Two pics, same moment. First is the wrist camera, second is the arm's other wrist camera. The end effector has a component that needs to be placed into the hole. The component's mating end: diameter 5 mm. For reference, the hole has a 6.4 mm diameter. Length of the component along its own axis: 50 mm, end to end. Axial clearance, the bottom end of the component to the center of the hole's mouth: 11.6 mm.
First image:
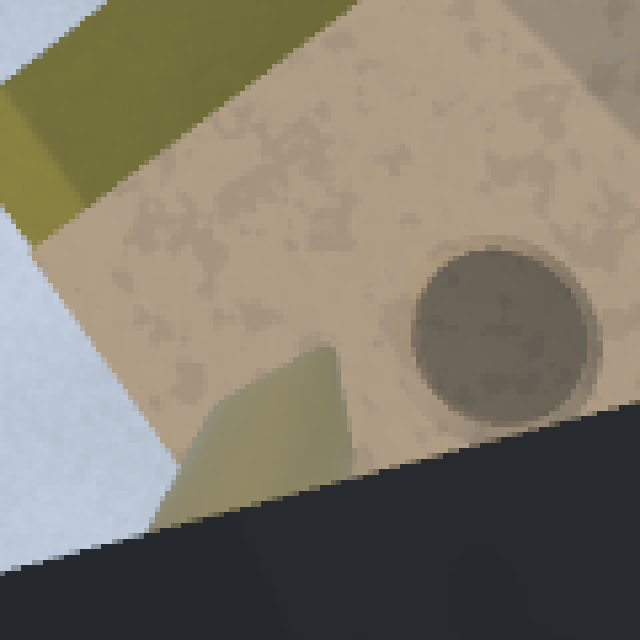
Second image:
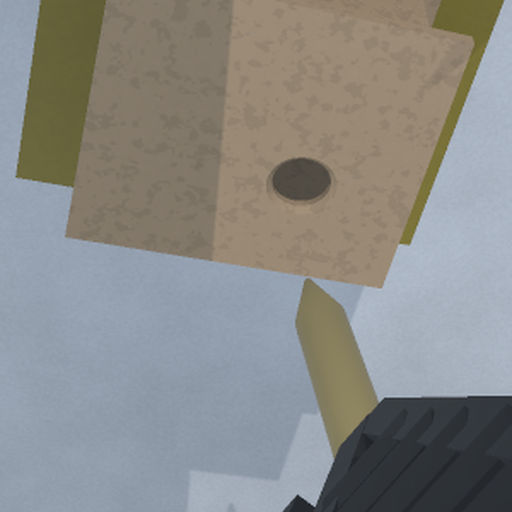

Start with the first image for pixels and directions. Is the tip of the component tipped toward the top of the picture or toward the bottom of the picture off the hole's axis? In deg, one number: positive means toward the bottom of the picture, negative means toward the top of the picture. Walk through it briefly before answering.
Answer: Tip at (326, 353)
10 mm back along its center line: (257, 496)
If it were straight, that would be at (235, 422)
The difference has a component of 74.5 px toward the bottom of the picture
At about 32.6 px/mm, that's 74.5 / 32.6 = 2.3 mm
Its back end leans asin(2.3 / 10) = 13° that way, so its tip points toward the top of the picture
Answer: -13
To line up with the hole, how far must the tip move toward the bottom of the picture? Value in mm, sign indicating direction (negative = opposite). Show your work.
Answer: Tip at (326, 353), hole at (494, 341)
Gap along the axis ≈ 11.6 mm
Pushed straight in, it lands at (414, 286)
Its miss has a component of 49.1 px toward the top of the picture
Scale that way ≈ 27.71 px/mm
Offset = 49.1 / 27.71 = 1.8 mm
Answer: 1.8
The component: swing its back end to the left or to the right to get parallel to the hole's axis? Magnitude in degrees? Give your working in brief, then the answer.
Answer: Tip at (326, 353)
10 mm back along its center line: (257, 496)
If it were straight, that would be at (235, 422)
The difference has a component of 20.3 px to the right
At about 31.83 px/mm, that's 20.3 / 31.83 = 0.6 mm
Its back end leans asin(0.6 / 10) = 3° that way, so its tip points to the left
Answer: left, 3°
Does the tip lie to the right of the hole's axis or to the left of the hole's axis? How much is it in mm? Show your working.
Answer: Tip at (326, 353), hole at (494, 341)
Gap along the axis ≈ 11.6 mm
Pushed straight in, it lands at (414, 286)
Its miss has a component of 80.0 px to the left
Scale that way ≈ 27.52 px/mm
Offset = 80.0 / 27.52 = 2.9 mm
Answer: left, 2.9 mm
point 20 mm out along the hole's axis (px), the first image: (342, 476)
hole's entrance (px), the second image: (301, 186)
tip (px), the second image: (307, 281)
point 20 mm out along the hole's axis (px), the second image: (306, 314)
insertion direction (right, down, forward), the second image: [-0.09, -0.57, 0.82]
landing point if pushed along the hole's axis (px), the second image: (305, 210)
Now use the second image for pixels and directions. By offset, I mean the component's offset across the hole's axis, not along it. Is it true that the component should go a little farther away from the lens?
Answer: No
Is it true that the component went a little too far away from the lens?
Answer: Yes
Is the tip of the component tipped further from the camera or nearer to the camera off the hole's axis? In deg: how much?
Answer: further, 11°
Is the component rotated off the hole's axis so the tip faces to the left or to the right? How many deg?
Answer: left, 8°
